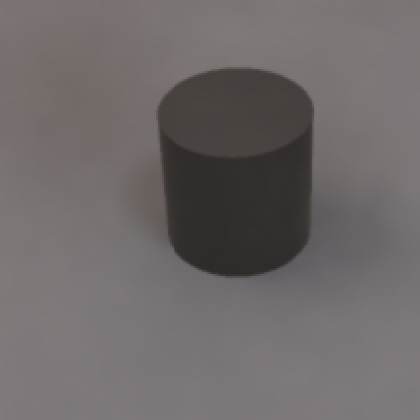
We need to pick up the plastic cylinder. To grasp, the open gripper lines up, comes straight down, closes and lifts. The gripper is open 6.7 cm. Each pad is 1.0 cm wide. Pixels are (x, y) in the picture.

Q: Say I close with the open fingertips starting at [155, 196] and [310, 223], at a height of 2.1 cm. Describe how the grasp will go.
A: It's held firmly, and lifts cleanly.
